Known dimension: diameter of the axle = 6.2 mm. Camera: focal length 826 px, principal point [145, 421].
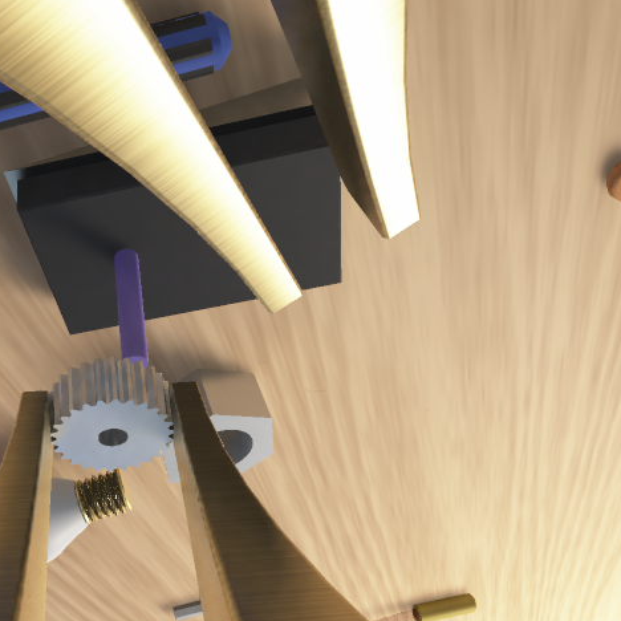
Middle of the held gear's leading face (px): [110, 396]
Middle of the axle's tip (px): [135, 364]
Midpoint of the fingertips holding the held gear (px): [111, 410]
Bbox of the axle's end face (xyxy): [122, 356, 148, 372]
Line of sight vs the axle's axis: 50.9 degrees
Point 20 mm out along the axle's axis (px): [141, 435]
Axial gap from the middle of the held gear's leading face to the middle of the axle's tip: 0.99 cm
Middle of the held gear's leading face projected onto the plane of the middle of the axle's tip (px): [107, 362]
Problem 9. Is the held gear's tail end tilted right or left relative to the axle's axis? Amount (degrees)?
Right, 0.4 degrees
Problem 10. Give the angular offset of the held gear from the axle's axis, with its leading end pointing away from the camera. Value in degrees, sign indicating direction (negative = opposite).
0.7
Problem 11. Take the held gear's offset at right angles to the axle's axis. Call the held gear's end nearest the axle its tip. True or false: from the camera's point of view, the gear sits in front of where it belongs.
True
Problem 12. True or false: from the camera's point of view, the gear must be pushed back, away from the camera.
True
